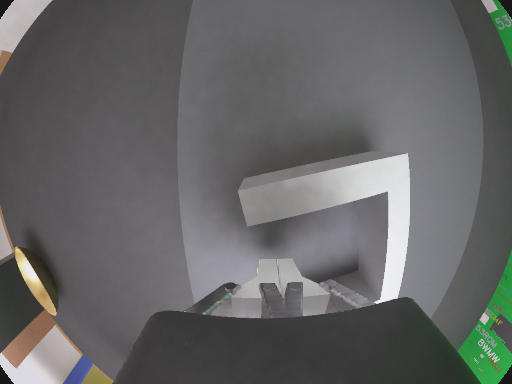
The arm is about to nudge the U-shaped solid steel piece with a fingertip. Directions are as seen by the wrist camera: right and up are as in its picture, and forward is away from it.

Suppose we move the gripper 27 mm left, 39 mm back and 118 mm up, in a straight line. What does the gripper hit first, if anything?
The U-shaped solid steel piece

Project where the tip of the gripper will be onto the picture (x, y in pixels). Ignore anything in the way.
[216, 17]

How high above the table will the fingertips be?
32 mm

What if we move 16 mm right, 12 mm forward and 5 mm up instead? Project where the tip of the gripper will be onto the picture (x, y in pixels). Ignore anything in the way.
[299, 256]

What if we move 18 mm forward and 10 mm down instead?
[272, 275]

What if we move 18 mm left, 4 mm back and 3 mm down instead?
[240, 281]
